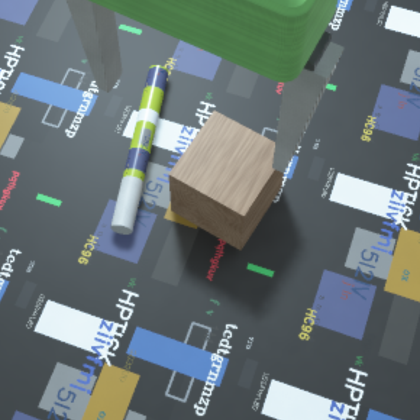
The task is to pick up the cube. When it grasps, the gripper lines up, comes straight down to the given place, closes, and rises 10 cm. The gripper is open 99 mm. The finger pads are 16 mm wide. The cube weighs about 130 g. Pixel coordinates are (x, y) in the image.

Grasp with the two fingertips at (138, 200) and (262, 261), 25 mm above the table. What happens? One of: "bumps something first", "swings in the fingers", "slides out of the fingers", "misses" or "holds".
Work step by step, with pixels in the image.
Way in: clear.
Between the pads: nothing. They close 2 mm to the side of it.
Answer: misses
